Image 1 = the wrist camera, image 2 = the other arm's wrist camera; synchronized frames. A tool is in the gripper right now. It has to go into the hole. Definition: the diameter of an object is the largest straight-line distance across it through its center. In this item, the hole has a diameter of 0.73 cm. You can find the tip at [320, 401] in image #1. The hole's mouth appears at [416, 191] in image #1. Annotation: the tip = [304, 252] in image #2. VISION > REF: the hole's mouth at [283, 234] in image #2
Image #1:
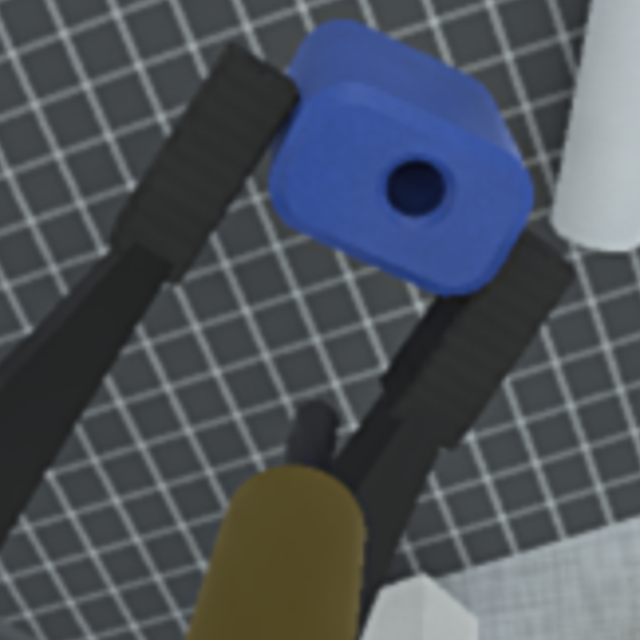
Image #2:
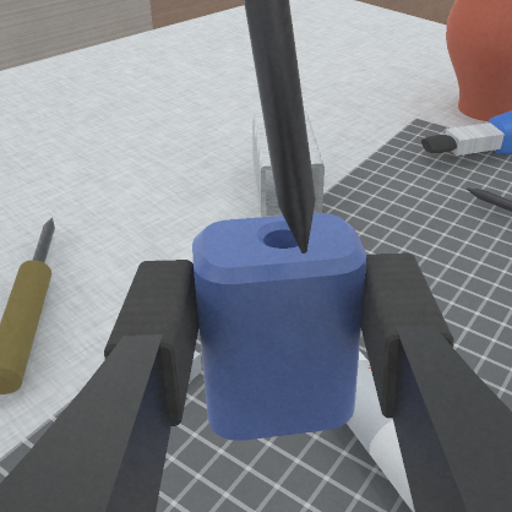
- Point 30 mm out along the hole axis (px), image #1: [437, 282]
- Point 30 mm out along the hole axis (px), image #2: [282, 70]
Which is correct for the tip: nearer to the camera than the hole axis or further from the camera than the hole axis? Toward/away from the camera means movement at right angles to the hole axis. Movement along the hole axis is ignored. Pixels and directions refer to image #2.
Nearer
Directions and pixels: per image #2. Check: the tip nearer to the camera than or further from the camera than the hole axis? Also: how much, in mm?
Nearer, 24.6 mm
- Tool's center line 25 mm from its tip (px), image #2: [277, 72]
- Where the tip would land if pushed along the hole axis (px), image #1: [318, 360]
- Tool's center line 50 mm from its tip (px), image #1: [285, 573]
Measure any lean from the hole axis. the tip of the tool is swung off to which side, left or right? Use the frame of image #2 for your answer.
right
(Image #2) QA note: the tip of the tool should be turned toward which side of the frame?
Left
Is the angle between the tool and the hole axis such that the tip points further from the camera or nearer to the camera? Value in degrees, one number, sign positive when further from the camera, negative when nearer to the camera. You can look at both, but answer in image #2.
-4.3
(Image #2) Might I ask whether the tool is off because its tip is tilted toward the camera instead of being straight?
Yes
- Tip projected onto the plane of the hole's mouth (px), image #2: [303, 319]
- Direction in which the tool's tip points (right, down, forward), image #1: [-0.01, -0.21, 0.98]
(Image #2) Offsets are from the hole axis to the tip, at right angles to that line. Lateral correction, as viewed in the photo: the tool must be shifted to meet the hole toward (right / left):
Left
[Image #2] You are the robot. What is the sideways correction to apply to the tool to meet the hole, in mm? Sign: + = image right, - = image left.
-3.3 mm
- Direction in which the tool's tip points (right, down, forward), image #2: [0.14, 0.88, 0.46]
